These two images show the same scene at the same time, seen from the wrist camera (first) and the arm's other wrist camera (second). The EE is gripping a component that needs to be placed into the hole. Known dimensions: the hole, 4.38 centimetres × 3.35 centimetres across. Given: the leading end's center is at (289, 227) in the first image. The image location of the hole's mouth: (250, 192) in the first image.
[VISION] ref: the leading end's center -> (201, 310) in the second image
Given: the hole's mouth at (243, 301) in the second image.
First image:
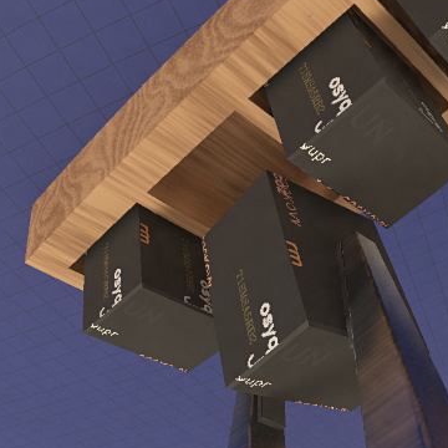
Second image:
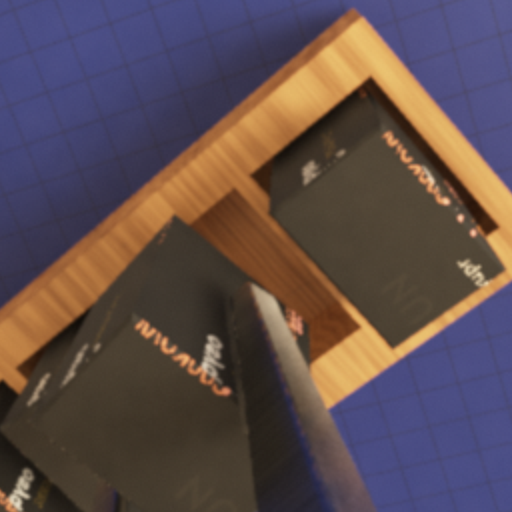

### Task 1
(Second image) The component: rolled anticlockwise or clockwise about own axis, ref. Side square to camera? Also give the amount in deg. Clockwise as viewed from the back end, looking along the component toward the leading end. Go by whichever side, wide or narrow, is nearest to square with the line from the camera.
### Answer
27.7° clockwise
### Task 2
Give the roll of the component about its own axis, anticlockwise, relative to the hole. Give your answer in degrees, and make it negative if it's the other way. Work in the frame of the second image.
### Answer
7.7
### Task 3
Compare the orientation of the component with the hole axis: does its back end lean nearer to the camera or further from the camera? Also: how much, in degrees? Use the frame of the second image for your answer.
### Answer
0.0°
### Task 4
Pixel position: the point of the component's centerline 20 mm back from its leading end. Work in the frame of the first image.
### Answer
(306, 287)
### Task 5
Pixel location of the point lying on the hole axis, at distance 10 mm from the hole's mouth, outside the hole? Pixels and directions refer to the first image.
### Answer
(256, 219)
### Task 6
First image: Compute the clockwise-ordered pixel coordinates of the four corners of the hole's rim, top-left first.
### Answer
(146, 192), (235, 110), (346, 191), (262, 257)
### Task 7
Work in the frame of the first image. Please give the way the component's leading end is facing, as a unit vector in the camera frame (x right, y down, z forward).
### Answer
[-0.26, -0.60, 0.76]
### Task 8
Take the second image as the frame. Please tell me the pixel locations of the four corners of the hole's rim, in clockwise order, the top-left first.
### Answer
(125, 276), (234, 187), (362, 327), (251, 407)
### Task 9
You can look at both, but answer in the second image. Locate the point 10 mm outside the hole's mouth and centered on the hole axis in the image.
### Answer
(240, 323)
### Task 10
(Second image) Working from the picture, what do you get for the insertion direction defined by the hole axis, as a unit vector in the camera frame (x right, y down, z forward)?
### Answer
[0.09, -0.27, 0.96]
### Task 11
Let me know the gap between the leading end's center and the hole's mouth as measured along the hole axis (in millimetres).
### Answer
11.7
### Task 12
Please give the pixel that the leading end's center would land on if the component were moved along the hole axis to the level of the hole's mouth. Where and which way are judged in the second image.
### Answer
(207, 286)
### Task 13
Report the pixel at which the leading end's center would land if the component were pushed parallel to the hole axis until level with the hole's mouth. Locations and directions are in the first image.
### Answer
(280, 197)
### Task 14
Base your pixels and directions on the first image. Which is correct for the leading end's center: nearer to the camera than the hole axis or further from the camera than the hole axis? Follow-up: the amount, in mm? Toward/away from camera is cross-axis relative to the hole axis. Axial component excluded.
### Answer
4.5 mm further
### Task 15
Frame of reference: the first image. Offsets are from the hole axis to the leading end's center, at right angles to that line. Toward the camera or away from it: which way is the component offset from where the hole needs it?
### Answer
Away
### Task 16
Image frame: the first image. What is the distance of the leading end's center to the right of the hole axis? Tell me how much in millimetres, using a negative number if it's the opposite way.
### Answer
7.6
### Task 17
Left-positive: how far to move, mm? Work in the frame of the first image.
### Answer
7.6 mm
